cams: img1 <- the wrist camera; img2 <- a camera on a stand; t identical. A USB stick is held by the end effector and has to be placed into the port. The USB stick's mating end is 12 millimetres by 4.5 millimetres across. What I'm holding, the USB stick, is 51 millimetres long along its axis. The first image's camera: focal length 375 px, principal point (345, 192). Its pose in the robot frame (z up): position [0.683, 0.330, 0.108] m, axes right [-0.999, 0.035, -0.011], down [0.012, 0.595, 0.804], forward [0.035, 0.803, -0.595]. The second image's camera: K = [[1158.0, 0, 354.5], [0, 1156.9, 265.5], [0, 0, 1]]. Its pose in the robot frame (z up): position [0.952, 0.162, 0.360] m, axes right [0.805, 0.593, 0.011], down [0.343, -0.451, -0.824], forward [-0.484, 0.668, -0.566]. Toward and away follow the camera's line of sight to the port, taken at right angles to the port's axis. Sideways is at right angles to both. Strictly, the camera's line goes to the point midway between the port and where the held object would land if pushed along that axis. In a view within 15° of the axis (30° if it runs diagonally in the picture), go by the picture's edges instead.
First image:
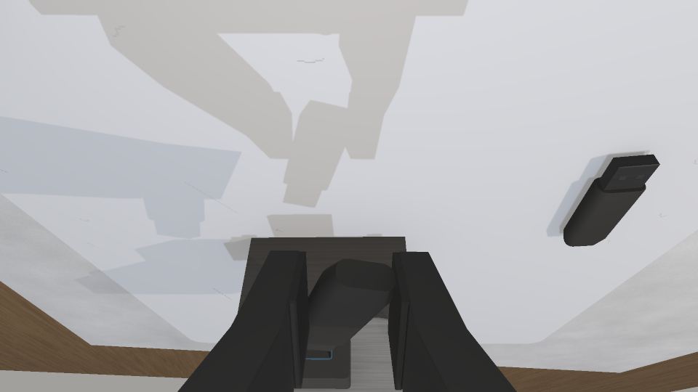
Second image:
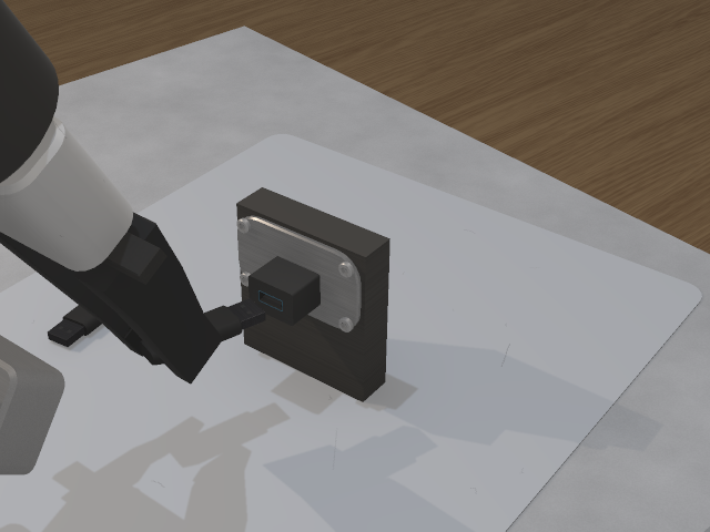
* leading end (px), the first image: (312, 342)
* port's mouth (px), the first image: (311, 350)
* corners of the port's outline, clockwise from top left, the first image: (293, 342), (331, 342), (331, 358), (291, 358)
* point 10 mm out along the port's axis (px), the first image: (308, 341)
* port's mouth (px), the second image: (270, 300)
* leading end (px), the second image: (258, 309)
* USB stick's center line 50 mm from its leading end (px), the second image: (148, 352)
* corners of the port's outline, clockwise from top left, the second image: (258, 290), (281, 301), (282, 310), (259, 300)
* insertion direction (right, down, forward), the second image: [0.59, -0.45, 0.67]
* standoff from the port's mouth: 6.8 mm
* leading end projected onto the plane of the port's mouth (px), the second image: (268, 301)
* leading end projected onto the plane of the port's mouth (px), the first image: (314, 348)
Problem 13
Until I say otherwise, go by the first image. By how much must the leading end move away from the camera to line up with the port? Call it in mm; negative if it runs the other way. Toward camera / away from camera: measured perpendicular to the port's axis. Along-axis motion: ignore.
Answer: -0.2
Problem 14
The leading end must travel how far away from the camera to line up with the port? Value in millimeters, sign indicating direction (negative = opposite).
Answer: -0.2
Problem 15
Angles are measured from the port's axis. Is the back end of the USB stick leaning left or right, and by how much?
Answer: Right, 16°
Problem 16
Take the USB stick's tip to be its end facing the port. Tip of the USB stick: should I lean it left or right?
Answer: Right.
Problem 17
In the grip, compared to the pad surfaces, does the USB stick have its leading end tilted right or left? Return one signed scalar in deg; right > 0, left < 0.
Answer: -16
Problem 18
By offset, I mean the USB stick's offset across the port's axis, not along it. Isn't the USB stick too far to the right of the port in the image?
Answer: Yes
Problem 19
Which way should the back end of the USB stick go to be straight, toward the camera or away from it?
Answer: Away from the camera, by 8°.
